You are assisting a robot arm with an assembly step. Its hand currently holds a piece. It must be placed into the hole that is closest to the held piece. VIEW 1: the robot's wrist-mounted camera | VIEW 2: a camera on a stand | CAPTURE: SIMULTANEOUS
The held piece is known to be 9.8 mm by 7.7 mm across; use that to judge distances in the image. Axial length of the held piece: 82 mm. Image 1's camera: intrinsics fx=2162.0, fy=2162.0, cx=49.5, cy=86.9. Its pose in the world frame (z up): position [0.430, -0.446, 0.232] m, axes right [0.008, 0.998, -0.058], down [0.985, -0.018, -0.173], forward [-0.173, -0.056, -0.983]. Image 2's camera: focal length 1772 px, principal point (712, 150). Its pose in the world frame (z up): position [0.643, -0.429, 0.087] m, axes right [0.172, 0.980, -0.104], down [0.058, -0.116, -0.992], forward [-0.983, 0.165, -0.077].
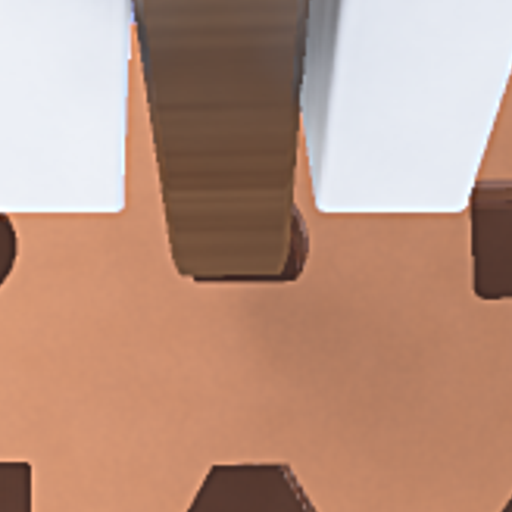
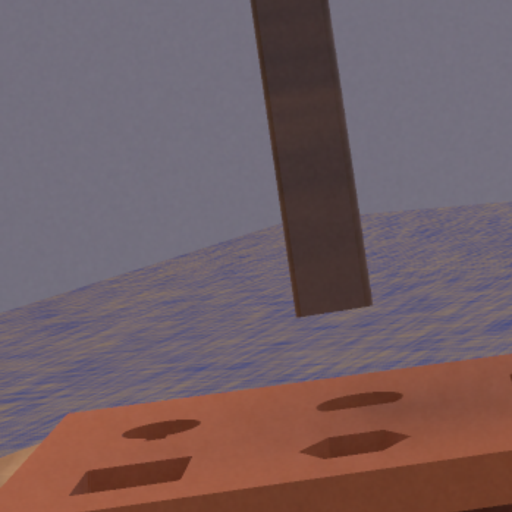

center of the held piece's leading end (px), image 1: (229, 242)
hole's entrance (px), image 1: (245, 242)
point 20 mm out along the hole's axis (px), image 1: (252, 216)
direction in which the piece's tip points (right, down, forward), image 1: [0.09, 0.29, 0.95]
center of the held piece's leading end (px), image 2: (334, 311)
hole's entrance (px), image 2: (359, 401)
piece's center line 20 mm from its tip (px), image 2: (312, 158)
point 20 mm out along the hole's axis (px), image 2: (341, 249)
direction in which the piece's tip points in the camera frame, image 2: [0.15, 0.99, -0.04]
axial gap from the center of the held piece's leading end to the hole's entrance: 12.3 mm
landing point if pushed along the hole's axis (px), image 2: (346, 405)
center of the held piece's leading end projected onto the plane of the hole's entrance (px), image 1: (226, 256)
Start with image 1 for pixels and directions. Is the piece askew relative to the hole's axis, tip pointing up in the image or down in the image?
down
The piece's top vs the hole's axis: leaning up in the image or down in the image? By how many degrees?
7 degrees up
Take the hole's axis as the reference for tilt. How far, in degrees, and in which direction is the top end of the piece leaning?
2° to the left
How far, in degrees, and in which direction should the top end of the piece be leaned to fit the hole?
2° to the right
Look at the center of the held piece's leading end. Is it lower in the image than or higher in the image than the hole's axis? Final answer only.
lower
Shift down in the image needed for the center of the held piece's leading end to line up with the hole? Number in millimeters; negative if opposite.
-1.2
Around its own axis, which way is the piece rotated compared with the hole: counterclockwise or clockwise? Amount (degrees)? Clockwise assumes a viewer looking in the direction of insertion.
0 degrees
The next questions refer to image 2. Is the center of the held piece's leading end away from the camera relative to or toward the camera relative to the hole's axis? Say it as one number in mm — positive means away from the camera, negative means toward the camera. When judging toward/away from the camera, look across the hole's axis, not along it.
-1.1
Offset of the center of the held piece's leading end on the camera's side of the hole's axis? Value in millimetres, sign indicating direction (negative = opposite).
1.1
